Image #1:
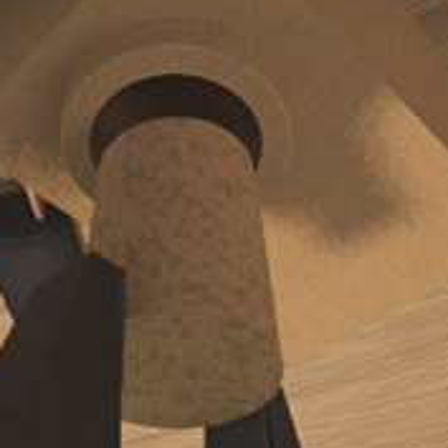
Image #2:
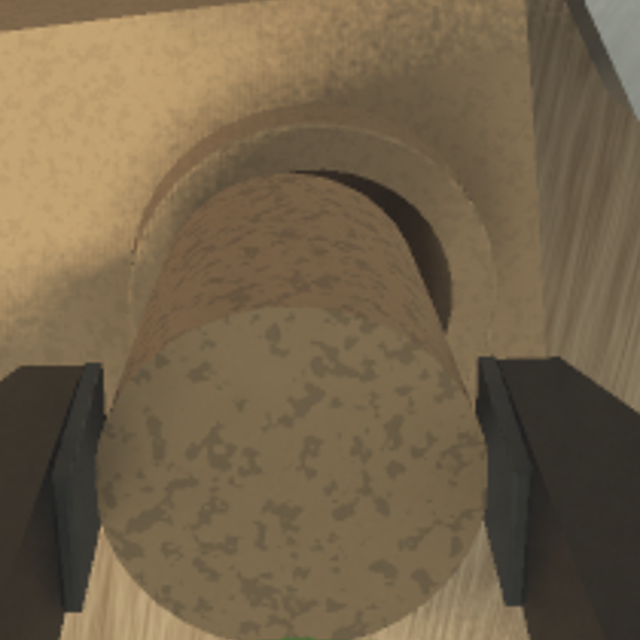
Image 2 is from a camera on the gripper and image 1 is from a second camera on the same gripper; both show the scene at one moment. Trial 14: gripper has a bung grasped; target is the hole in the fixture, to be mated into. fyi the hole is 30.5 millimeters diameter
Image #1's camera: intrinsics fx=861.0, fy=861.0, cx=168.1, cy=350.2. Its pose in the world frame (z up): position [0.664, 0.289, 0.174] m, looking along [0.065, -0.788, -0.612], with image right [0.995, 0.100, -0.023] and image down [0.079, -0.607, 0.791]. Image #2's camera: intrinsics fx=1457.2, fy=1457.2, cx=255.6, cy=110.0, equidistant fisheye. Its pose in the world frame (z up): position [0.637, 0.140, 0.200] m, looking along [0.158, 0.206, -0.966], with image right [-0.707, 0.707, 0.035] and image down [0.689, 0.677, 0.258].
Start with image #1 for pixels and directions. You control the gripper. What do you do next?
Swing the bung's tail end 3° closer to the camera, pivoting on its leading end. Move the bung 3.7 mm closer to the camera. Then push it straight in.

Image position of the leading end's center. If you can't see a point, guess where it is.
[176, 179]

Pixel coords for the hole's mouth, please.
[175, 148]

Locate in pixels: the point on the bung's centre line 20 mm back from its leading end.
[176, 265]

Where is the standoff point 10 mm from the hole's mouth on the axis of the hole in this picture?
[174, 187]

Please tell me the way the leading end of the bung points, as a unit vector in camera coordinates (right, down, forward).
[0.00, -0.82, 0.57]

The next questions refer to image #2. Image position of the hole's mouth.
[314, 303]

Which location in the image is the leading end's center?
[289, 297]

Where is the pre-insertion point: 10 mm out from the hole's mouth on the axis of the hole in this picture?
[321, 340]

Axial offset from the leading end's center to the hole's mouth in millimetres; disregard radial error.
3.6 mm

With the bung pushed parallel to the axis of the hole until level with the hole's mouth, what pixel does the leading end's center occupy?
[287, 284]

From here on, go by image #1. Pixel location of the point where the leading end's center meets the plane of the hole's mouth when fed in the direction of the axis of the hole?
[176, 165]
